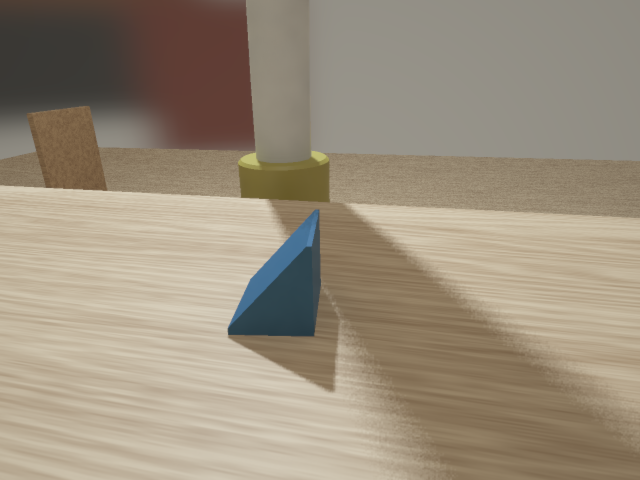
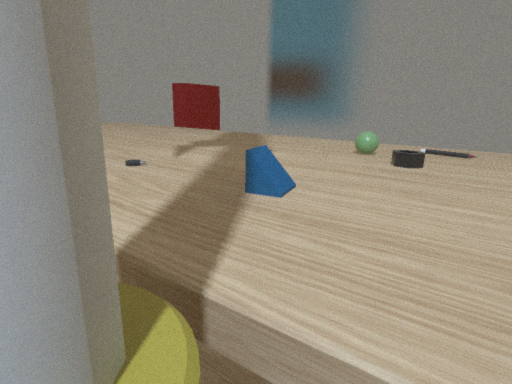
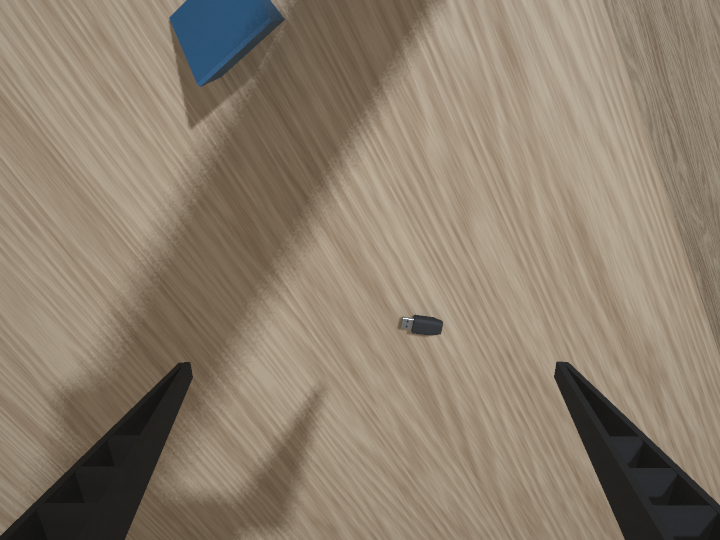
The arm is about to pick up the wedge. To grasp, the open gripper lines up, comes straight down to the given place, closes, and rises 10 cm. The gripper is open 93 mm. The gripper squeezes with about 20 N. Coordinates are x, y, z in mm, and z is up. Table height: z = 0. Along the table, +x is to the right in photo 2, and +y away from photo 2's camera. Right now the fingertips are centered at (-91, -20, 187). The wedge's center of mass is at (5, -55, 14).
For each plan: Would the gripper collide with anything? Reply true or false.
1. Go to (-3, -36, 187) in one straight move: false
